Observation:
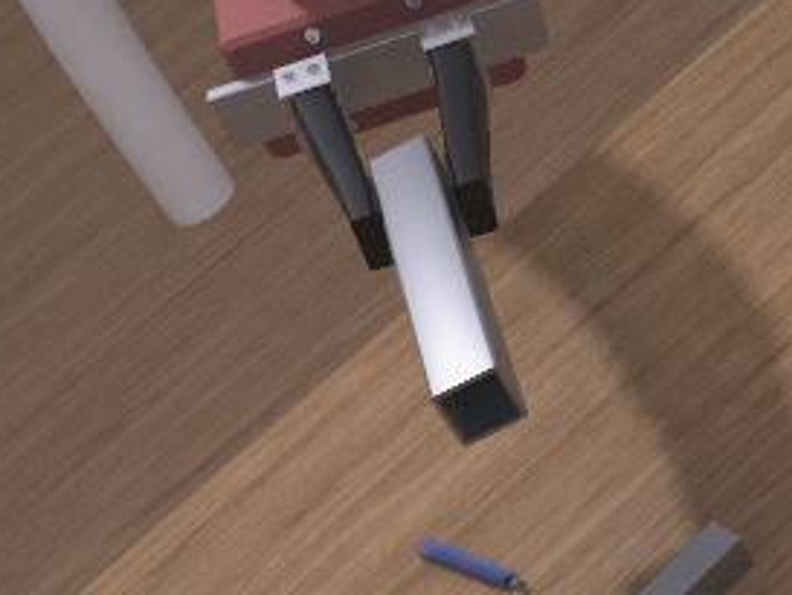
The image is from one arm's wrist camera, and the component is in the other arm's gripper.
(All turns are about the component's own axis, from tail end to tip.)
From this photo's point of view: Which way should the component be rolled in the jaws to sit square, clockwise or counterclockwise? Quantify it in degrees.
clockwise, 10°
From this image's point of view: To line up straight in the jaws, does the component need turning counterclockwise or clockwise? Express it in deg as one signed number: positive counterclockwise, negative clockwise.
-10
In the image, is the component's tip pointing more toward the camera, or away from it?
toward
